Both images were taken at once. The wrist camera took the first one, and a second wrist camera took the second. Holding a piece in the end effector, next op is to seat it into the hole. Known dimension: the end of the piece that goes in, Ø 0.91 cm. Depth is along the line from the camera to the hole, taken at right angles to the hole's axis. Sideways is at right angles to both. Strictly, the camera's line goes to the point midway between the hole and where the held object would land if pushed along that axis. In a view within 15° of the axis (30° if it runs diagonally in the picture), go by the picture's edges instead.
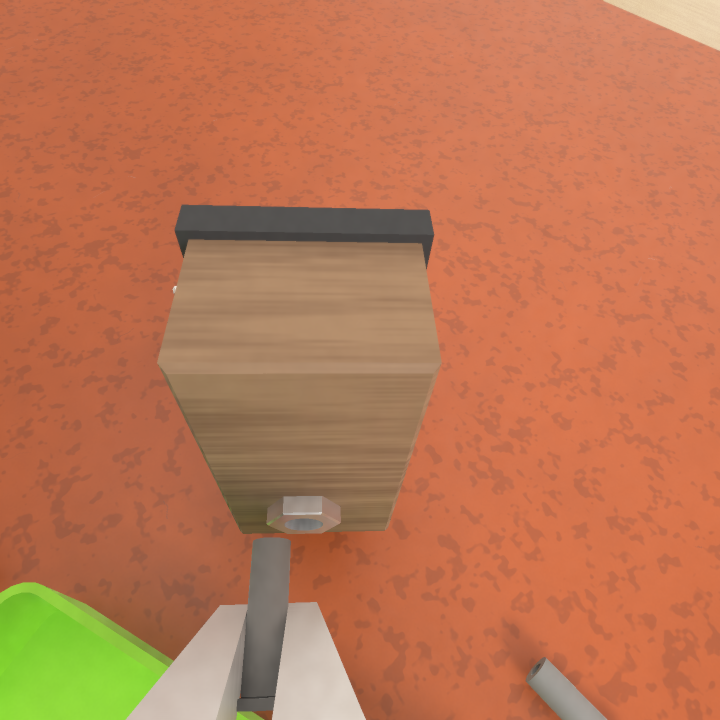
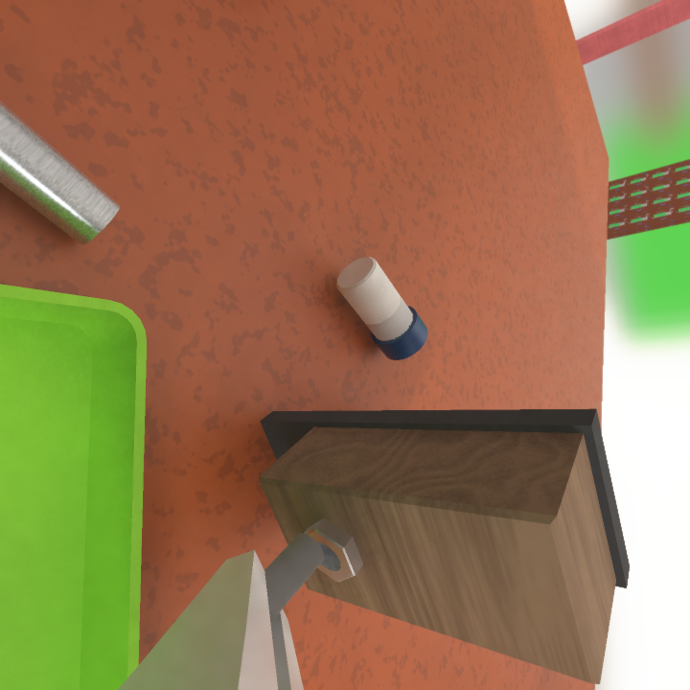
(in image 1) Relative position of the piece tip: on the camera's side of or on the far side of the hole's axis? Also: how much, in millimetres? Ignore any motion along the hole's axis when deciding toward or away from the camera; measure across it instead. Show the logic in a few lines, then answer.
Image 1: tip at (271, 541), hole at (303, 524)
Image 2: tip at (310, 547), hole at (326, 556)
Let g be the gap along the axis, d the offset away from image 1's camera, and s the offset to the right in image 1
s ≈ -7.5 mm
In image 1 it looks 3.8 mm out along the axis: 0.96 g + 0.29 d + 0.01 s = 3.8
In image 2 it looks -4.5 mm across the axis (right is positive): -0.74 d + 0.67 s = -4.5
Solving: g = 4.3 mm, d = -0.7 mm
Answer: 0.7 mm to the camera's side
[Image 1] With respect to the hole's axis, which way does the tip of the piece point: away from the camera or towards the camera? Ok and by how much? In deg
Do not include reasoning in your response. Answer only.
3° towards
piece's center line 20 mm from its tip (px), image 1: (266, 637)
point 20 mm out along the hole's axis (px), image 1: (301, 614)
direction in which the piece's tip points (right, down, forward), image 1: [-0.04, -0.84, 0.54]
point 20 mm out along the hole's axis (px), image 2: (277, 618)
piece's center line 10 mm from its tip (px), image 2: (284, 576)
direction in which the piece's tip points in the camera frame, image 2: [0.59, -0.41, 0.70]
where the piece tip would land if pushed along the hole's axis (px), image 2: (320, 535)
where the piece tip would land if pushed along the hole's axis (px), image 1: (273, 523)
